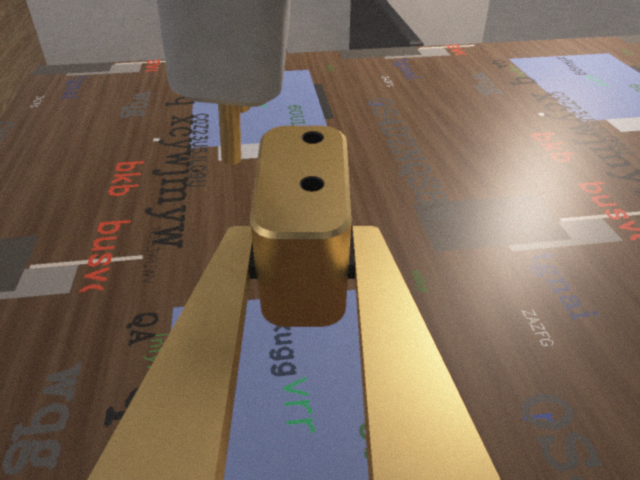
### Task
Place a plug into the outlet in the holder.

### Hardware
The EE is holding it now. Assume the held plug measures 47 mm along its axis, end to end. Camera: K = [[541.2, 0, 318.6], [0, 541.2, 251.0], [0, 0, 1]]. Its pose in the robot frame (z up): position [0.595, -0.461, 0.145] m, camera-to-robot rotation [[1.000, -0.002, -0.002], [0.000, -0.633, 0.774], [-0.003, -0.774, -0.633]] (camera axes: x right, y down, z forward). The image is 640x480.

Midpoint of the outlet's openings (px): [312, 159]
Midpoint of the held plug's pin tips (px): [236, 133]
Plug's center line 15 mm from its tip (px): [234, 74]
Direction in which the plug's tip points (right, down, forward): [-0.09, 0.65, 0.76]
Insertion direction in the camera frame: [0.00, 0.70, 0.72]
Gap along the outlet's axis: 9.6 mm
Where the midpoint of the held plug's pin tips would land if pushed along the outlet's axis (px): [240, 166]
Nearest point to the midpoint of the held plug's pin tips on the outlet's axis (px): [312, 125]
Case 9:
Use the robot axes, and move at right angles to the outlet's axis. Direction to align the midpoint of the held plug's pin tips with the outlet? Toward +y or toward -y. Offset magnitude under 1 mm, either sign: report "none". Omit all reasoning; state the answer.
+y
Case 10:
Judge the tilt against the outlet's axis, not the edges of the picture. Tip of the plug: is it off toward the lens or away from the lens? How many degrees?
Away from the lens, 4.1°
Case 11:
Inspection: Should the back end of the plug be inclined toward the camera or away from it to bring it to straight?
The back end should be inclined 4.1° away from the camera.
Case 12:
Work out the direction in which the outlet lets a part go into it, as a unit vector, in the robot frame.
[0.00, 0.12, -0.99]
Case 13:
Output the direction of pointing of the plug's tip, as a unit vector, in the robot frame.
[-0.09, 0.18, -0.98]
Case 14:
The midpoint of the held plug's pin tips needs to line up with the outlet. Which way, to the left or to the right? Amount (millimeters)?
17.5 mm right
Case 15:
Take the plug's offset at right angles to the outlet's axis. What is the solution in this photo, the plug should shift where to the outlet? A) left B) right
B
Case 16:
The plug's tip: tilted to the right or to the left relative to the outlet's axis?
Left
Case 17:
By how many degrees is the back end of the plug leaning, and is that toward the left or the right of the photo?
4.7°, toward the right.
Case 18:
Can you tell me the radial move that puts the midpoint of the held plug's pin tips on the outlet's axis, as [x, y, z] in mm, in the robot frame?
[17.3, 3.0, 0.3]
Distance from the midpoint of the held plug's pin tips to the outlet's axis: 17.6 mm
